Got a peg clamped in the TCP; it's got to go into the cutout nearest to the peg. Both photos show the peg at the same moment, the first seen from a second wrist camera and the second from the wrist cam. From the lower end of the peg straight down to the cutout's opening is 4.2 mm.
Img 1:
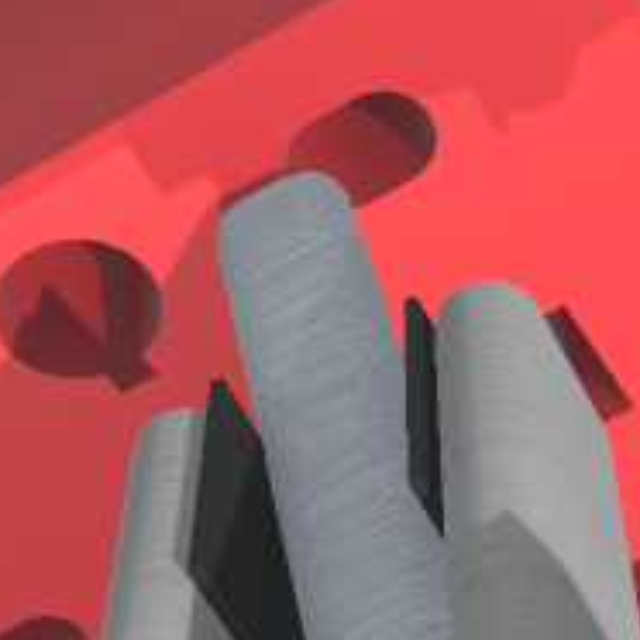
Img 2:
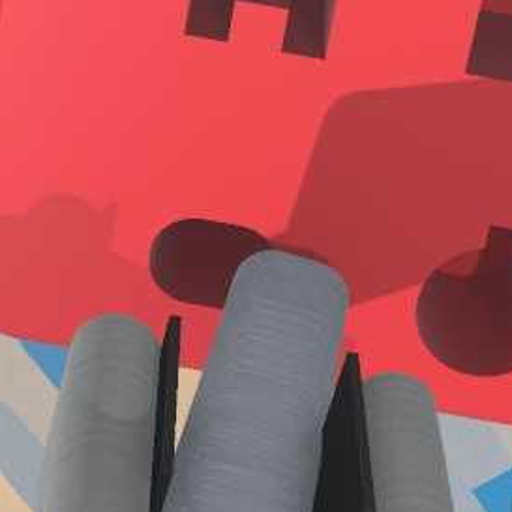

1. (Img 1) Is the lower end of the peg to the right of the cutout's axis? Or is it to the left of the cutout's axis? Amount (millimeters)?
Left, 7.9 mm

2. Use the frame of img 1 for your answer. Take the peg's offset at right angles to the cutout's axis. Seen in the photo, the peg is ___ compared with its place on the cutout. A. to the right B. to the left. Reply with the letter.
B

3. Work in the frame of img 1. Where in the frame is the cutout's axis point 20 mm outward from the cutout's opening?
(384,275)

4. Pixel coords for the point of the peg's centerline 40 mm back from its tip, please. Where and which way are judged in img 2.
(243,480)

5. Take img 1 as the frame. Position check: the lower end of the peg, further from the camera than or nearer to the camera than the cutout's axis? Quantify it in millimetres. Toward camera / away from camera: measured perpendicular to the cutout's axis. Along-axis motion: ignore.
Further, 3.8 mm

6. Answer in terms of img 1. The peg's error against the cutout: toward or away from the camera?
Away

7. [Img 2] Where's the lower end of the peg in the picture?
(291,292)

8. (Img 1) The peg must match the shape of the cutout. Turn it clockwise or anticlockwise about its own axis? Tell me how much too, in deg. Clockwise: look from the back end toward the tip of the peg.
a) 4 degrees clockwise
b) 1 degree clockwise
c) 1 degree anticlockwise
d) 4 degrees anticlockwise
d

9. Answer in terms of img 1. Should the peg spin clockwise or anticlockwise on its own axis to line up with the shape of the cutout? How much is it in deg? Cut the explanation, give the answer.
Anticlockwise, 4 degrees

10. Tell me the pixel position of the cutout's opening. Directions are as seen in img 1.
(360,152)

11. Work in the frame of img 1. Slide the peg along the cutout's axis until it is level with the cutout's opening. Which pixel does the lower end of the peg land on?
(280,200)

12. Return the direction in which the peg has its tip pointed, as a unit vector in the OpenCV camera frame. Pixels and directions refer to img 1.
[-0.18, -0.44, 0.88]

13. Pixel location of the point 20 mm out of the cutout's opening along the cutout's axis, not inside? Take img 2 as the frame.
(202,347)

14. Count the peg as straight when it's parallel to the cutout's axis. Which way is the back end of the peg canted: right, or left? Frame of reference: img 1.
It's canted right.

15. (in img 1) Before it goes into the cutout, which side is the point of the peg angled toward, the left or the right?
It's angled toward the left.

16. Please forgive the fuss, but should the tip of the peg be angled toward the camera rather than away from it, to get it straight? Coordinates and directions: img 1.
Yes

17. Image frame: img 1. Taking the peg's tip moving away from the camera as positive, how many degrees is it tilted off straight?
2°

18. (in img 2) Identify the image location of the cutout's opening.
(213,264)

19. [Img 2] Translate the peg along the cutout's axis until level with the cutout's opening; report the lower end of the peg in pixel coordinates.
(291,276)

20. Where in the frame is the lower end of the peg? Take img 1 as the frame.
(283,224)

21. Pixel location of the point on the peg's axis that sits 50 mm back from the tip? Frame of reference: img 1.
(387,584)

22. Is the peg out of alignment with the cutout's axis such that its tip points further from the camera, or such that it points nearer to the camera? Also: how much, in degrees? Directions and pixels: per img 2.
Further, 1 degree

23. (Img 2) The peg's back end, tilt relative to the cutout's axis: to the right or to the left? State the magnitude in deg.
Left, 5 degrees
